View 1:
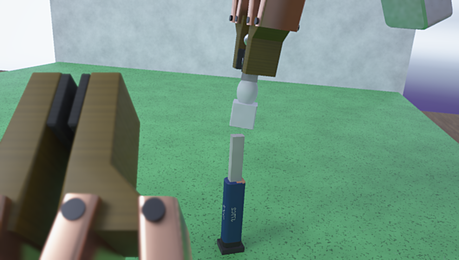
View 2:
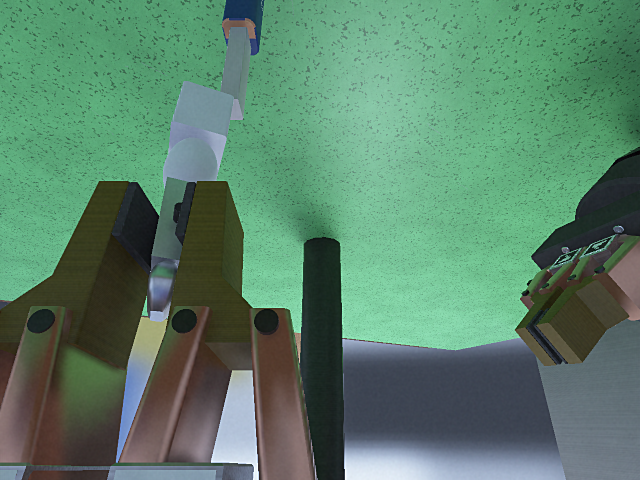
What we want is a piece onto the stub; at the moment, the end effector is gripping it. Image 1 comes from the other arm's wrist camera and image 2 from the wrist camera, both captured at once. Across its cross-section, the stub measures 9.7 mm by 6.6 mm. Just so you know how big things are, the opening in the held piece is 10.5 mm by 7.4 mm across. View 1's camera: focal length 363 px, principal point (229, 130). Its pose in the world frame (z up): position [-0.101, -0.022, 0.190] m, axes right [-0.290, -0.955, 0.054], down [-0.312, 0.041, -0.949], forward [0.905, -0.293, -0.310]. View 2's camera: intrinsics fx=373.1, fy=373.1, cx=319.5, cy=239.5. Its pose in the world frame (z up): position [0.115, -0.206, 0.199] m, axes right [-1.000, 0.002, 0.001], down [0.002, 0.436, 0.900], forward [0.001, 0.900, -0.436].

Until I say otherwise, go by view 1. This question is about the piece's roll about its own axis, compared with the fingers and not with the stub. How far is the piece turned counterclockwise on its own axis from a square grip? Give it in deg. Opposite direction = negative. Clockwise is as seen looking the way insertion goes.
-22
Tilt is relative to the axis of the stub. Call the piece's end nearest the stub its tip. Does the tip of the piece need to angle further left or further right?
Further right
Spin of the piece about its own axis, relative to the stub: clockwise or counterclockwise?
clockwise
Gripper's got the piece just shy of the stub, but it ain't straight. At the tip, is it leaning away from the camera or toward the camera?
Toward
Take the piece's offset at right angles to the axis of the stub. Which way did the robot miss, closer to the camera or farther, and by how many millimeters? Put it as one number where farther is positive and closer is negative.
+8.1 mm
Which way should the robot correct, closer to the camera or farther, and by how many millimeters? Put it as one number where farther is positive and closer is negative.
-8.1 mm
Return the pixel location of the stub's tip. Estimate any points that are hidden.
(237, 135)
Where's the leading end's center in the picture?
(241, 125)
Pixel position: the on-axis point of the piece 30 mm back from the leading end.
(248, 87)
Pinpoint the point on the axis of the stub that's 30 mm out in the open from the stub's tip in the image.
(240, 96)
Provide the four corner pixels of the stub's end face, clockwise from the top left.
(230, 134), (242, 133), (245, 136), (232, 137)
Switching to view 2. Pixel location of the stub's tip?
(231, 109)
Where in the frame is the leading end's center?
(205, 110)
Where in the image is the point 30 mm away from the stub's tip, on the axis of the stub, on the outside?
(221, 181)
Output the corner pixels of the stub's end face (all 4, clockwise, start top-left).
(218, 99), (238, 98), (243, 119), (225, 119)
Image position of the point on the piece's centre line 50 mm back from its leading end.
(175, 239)
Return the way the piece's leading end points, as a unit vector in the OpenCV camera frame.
[0.00, -0.85, 0.52]
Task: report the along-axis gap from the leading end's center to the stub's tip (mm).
5.5 mm
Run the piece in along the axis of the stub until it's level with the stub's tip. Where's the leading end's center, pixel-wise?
(207, 97)
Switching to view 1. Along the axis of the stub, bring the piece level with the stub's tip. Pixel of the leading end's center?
(241, 132)
